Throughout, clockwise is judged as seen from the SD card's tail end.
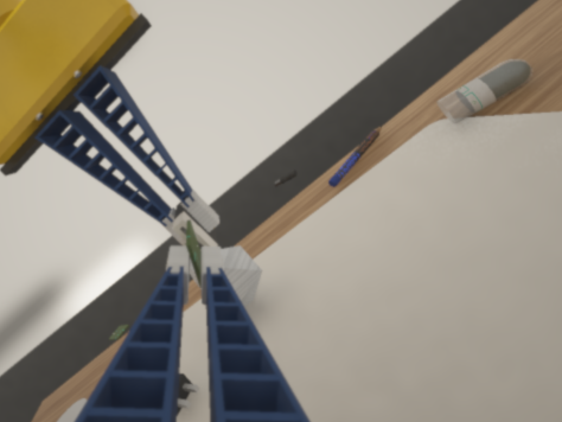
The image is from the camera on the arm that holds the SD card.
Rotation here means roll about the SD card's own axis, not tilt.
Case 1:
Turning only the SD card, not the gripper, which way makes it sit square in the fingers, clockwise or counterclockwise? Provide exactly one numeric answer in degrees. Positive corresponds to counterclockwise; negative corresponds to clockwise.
-17
